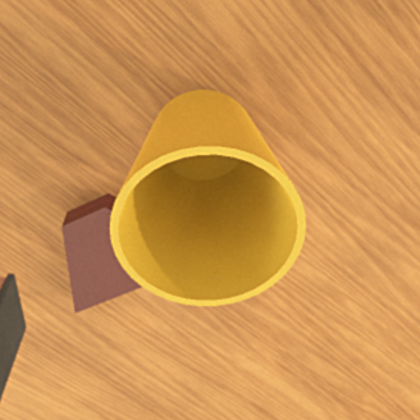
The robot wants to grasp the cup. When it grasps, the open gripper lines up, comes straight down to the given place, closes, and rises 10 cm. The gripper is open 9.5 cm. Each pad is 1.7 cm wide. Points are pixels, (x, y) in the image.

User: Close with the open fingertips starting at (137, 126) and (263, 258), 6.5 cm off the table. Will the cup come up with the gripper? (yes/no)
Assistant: yes
